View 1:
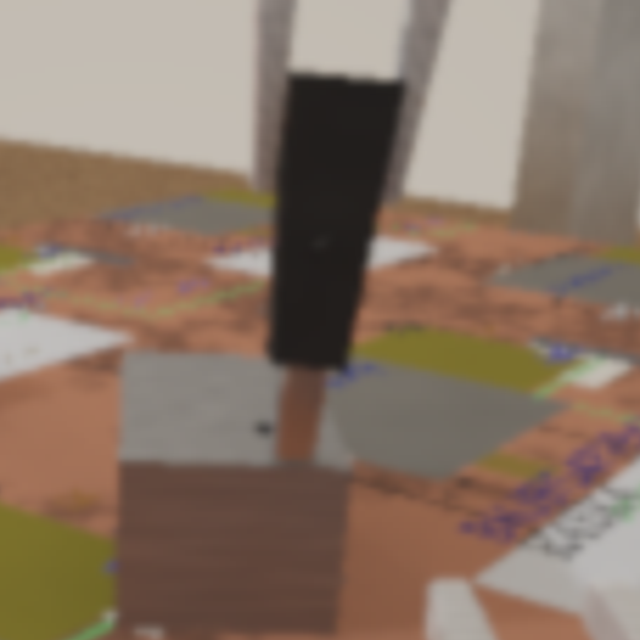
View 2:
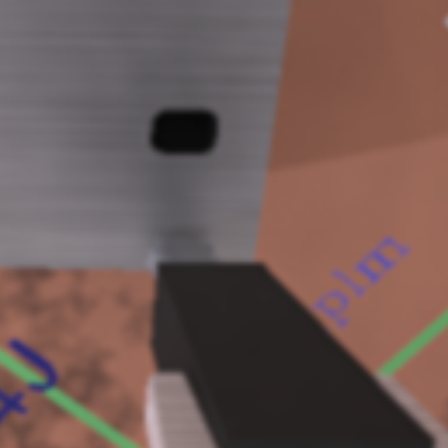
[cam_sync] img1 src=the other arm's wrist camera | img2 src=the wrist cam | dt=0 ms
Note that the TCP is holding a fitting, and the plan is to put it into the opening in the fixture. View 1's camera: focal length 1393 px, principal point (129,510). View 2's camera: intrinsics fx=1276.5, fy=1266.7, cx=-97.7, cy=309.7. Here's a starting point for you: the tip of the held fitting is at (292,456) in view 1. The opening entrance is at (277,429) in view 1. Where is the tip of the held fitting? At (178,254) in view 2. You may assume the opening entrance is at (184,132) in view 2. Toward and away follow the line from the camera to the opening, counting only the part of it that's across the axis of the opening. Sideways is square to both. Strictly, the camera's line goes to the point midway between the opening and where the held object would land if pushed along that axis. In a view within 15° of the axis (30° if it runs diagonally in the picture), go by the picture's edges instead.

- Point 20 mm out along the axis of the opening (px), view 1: (285,331)
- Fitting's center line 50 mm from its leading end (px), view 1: (328,185)
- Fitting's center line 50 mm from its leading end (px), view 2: (268,421)
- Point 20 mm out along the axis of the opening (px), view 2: (206,186)
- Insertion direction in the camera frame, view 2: [0.06, -0.47, 0.88]
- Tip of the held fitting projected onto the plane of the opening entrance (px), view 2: (177,252)
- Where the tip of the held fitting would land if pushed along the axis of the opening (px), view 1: (291,460)
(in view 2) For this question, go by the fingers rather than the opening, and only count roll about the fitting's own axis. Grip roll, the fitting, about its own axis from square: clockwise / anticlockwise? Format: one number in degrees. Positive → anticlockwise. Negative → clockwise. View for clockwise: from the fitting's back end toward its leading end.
0
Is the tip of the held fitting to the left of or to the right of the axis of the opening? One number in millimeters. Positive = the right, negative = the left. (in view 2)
-6.4
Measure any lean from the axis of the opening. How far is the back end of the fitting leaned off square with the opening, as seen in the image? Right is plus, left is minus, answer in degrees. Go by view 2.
5°
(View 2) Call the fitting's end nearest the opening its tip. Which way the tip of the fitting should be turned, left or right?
It should be turned to the right.
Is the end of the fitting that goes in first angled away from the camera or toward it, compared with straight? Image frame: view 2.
away
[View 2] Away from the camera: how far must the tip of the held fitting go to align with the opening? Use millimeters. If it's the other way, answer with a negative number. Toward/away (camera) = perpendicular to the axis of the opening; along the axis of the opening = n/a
-17.5
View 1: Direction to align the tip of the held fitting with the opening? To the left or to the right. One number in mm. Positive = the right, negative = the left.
-3.2
